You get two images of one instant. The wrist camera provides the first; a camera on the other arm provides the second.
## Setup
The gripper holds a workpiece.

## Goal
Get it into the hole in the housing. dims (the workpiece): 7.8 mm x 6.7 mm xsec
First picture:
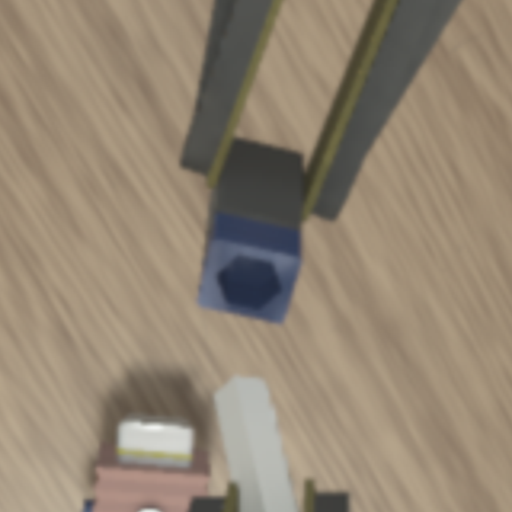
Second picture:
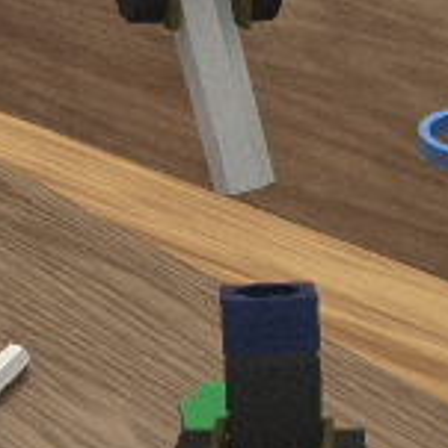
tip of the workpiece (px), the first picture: (243, 397)
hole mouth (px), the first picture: (249, 283)
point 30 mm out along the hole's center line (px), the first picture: (238, 429)
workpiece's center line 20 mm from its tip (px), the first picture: (268, 508)
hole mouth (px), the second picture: (267, 290)
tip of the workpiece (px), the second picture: (245, 188)
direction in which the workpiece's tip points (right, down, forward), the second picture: [0.22, 0.92, 0.32]
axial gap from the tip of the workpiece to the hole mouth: 12 mm
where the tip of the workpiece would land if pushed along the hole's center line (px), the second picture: (250, 277)
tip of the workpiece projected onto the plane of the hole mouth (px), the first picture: (246, 344)

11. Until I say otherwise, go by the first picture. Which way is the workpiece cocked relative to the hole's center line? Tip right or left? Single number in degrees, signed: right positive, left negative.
-11

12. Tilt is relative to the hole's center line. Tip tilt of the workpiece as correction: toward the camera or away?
As correction, the tip should be tilted 3° away from the camera.

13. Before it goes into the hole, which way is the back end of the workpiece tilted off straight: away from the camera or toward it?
The back end is tilted 3° away from the camera.

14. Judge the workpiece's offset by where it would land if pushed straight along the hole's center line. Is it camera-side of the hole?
No.

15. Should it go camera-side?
Yes.

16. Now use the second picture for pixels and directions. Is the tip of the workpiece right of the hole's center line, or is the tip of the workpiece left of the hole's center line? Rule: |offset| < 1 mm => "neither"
left
